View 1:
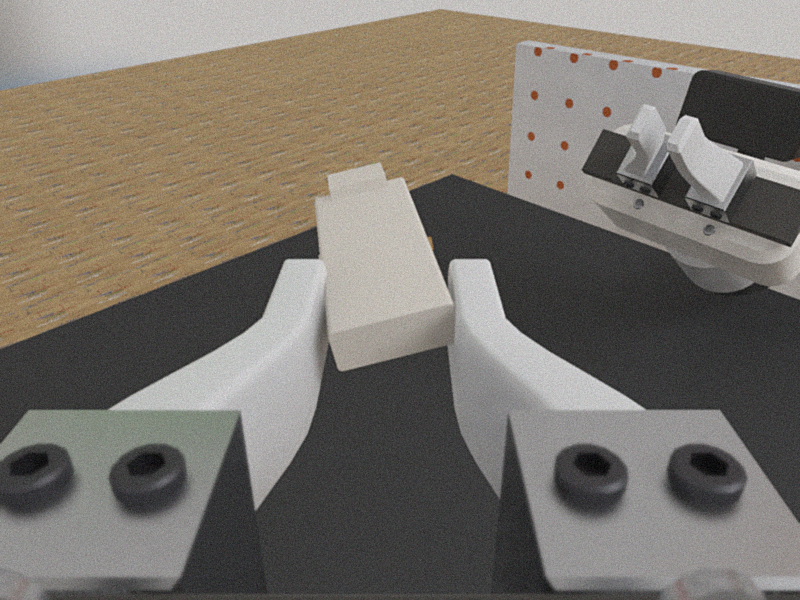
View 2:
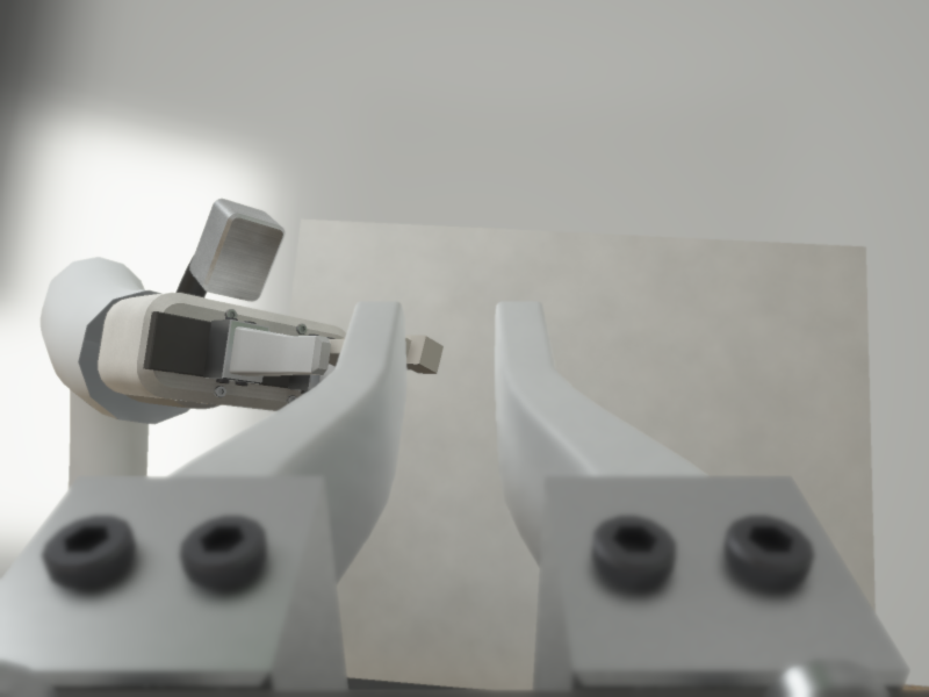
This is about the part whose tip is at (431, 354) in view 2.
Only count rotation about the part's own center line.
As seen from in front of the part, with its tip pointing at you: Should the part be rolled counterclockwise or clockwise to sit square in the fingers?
counterclockwise
